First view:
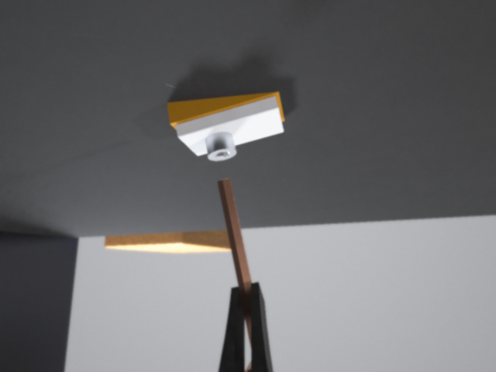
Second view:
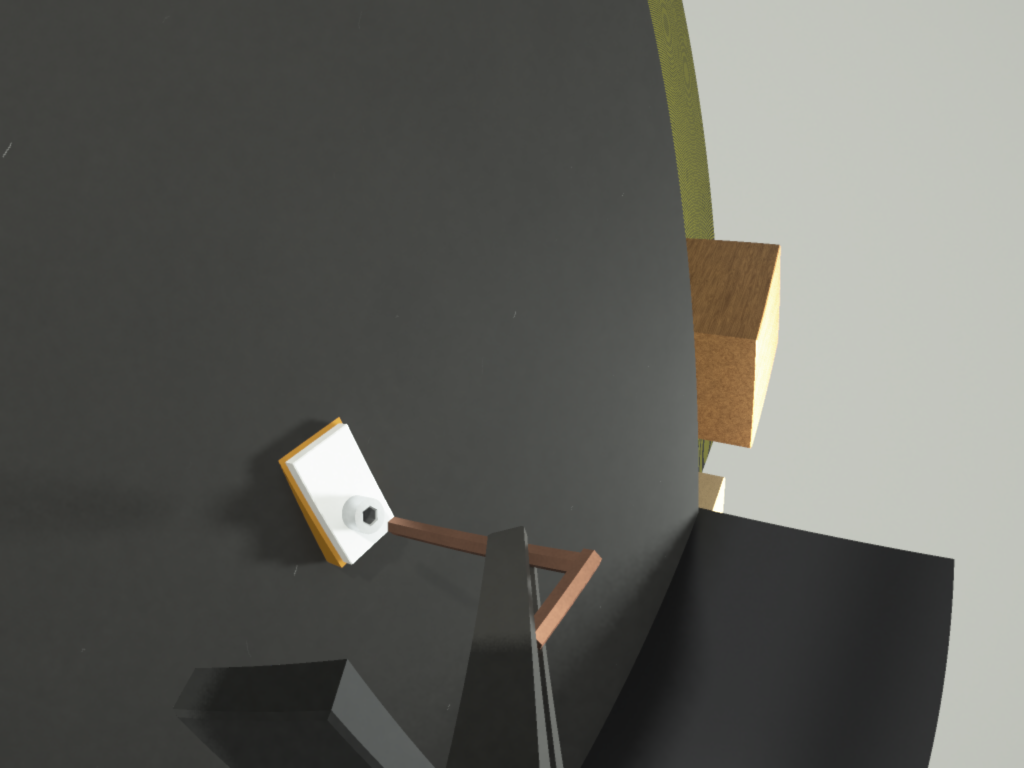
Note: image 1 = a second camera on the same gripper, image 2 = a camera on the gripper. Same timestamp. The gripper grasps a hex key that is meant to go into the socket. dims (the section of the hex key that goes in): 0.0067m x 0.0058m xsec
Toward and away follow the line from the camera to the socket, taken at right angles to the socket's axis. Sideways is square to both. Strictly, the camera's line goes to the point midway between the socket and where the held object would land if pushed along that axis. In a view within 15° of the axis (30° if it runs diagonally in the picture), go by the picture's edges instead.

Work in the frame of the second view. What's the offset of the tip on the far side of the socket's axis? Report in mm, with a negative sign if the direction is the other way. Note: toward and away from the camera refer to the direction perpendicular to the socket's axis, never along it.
+1.2

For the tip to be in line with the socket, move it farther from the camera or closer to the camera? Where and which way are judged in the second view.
closer

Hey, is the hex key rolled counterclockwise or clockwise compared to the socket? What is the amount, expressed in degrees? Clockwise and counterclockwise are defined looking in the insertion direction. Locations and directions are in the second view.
clockwise, 2°

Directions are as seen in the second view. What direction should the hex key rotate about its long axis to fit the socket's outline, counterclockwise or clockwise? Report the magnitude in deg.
counterclockwise, 2°

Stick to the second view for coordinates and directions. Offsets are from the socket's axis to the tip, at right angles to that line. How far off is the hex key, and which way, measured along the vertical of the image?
1.4 mm toward the bottom

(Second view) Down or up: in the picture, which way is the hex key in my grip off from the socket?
down
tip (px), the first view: [223, 180]
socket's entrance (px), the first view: [222, 154]
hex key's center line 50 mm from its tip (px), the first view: [245, 286]
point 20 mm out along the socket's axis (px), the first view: [230, 193]
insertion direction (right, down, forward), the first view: [-0.21, -0.94, 0.27]
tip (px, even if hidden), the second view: [393, 525]
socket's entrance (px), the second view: [370, 516]
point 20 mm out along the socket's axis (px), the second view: [403, 524]
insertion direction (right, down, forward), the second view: [-0.78, 0.04, 0.62]
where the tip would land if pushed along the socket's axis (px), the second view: [371, 520]
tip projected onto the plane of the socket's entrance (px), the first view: [218, 155]

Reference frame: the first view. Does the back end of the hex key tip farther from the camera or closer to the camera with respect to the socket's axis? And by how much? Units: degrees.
0°
